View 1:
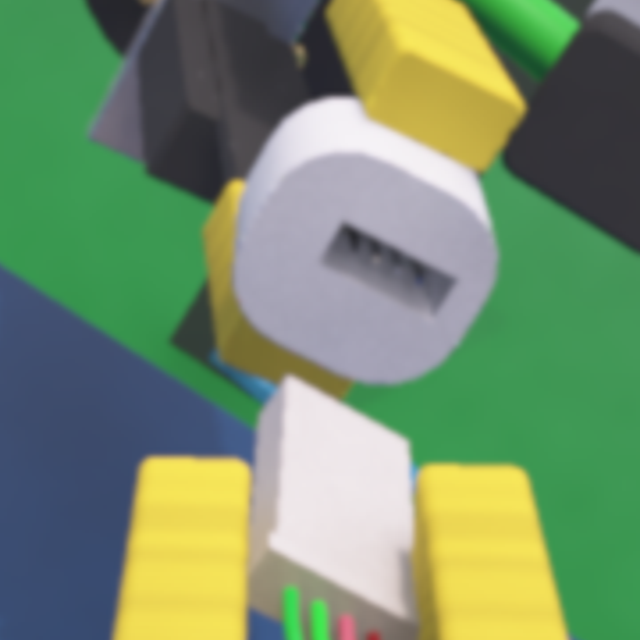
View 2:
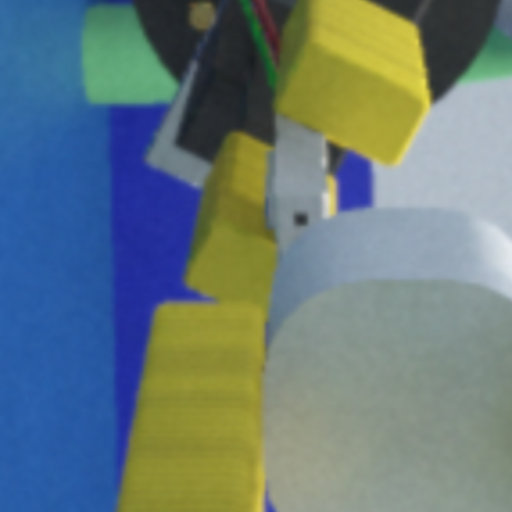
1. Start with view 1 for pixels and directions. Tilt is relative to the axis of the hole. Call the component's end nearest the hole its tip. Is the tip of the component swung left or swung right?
It's swung right.
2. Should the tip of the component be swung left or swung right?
It should be swung left.
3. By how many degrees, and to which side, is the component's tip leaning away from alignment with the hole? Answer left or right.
2 degrees, right
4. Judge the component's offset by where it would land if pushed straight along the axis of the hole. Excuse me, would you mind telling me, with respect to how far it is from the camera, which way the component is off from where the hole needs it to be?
Too far from the camera
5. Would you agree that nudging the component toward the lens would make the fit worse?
No
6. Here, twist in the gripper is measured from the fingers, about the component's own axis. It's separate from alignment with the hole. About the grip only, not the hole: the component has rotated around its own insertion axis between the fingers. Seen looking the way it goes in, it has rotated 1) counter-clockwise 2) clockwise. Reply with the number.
2
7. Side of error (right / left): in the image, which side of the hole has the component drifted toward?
Left
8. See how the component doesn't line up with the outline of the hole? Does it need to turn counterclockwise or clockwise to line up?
counterclockwise
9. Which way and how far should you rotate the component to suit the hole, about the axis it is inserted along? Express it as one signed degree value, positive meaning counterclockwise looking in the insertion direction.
+3°
